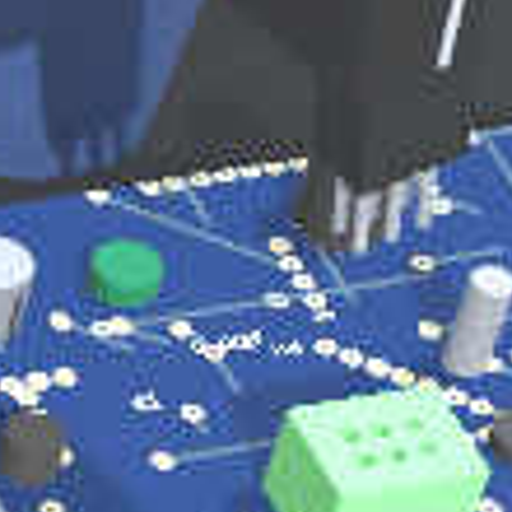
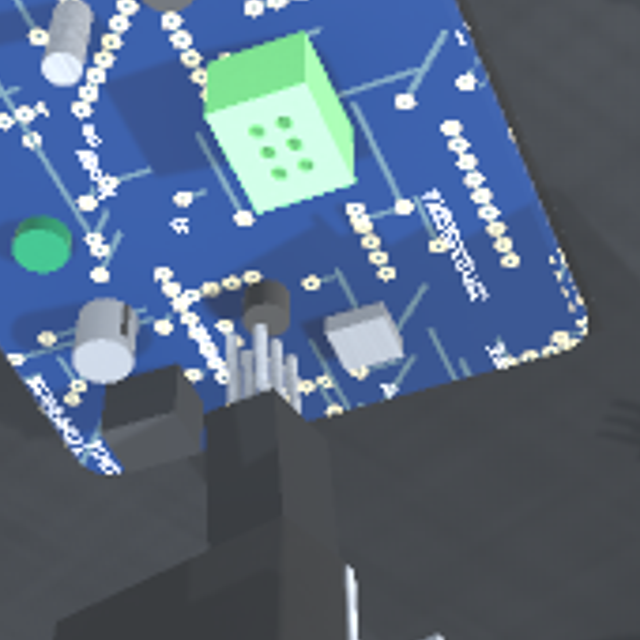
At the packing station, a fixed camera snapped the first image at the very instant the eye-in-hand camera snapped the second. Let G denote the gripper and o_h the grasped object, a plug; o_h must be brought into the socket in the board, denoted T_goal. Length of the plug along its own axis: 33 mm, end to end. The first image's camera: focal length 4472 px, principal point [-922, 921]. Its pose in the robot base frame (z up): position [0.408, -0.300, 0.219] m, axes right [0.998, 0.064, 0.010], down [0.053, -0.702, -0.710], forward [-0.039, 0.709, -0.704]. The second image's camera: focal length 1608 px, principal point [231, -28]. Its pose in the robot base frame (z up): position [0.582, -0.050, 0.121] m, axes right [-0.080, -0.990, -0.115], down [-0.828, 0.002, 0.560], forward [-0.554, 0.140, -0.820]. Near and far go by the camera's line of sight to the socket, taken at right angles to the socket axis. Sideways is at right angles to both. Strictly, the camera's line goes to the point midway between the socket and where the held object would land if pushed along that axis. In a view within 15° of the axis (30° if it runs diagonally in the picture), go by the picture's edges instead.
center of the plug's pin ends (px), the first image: [381, 225]
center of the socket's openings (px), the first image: [388, 440]
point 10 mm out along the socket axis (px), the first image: [424, 339]
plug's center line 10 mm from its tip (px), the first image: [392, 120]
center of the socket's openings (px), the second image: [280, 149]
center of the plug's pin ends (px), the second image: [261, 348]
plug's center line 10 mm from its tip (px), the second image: [268, 460]
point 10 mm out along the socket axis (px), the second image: [280, 225]
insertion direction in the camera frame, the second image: [0.03, -0.53, 0.85]
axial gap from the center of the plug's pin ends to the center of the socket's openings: 18.8 mm
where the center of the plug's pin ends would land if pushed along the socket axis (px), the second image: [263, 195]
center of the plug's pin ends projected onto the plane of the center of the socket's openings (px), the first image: [316, 418]
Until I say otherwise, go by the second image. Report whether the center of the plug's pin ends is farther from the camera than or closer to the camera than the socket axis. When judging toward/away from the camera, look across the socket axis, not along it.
farther
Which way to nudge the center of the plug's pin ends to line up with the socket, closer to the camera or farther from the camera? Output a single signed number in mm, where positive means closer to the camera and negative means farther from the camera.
5.2
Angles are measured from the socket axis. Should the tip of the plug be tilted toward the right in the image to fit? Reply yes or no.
yes
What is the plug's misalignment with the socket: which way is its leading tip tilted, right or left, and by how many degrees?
Left, 3.9 degrees
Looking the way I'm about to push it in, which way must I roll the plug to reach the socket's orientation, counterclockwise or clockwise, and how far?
Clockwise, 6.8°.
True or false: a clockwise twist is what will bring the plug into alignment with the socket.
True
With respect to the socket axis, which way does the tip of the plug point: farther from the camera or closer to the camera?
closer
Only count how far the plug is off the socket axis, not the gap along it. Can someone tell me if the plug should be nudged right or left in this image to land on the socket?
It should be nudged right.
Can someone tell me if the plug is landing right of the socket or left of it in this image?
It's landing left of it.
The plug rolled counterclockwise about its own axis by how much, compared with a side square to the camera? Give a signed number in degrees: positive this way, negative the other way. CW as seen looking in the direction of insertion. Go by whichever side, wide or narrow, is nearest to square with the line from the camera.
27.0
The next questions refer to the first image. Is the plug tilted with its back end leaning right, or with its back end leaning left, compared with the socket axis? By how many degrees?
8.7° left
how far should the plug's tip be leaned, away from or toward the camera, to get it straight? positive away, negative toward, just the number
-6.4°
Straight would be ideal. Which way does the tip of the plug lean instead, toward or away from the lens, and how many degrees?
Away from the lens, 6.4°
